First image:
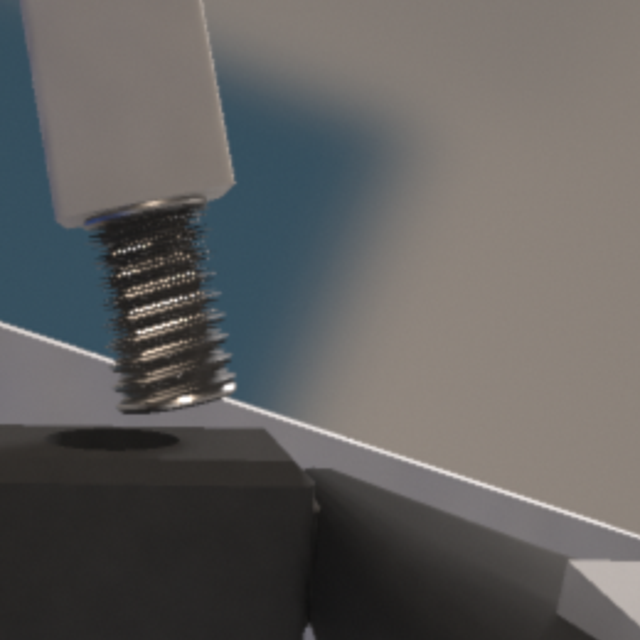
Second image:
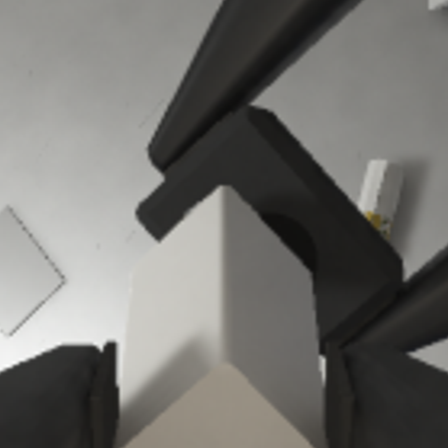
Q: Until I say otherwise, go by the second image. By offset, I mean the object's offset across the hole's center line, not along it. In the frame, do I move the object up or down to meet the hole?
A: down
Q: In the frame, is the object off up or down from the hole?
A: up
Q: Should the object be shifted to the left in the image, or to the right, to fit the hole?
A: It should be shifted to the right.
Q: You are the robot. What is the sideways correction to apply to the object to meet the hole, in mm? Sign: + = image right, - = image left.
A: +7.8 mm
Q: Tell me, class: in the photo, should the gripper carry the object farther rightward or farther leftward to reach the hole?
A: It should carry it farther rightward.
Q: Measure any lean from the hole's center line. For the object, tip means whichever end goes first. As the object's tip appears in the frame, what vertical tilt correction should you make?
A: Tip tilted down
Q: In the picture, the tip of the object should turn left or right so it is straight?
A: right
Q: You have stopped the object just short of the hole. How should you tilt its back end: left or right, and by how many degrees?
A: Left, 8°
